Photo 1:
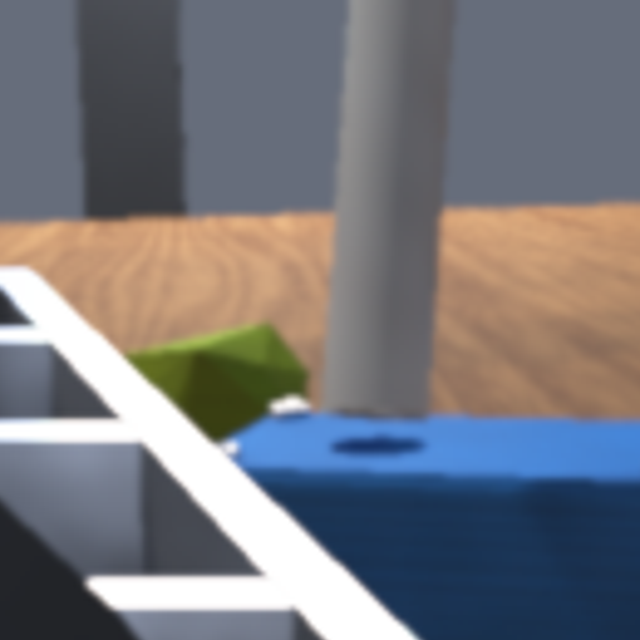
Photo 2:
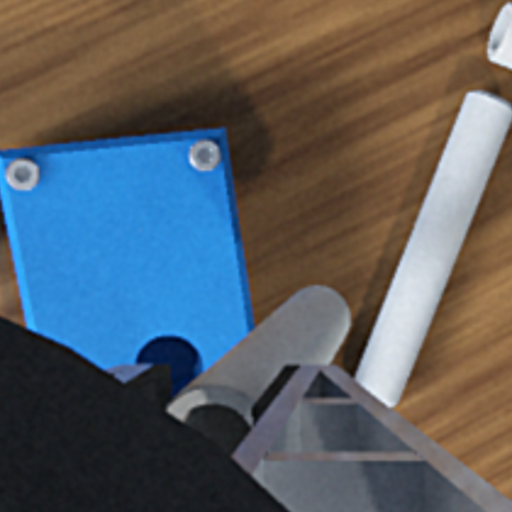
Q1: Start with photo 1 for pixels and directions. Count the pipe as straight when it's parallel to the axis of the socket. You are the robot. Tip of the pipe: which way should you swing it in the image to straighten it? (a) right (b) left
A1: a

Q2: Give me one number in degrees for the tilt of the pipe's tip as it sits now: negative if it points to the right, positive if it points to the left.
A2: +5°

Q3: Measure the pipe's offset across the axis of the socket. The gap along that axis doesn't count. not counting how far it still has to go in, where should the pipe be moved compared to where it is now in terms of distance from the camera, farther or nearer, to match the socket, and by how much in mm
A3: farther, 34 mm

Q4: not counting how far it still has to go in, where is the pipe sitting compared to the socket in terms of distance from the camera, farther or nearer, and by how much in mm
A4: nearer, 34 mm

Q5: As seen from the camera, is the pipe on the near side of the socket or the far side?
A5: near

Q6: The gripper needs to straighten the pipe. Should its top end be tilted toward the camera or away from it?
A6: toward

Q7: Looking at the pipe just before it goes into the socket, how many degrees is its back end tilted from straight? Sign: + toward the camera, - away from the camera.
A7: -15°

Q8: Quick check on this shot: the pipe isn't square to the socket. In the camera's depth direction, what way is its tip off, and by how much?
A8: Toward the camera, 15°
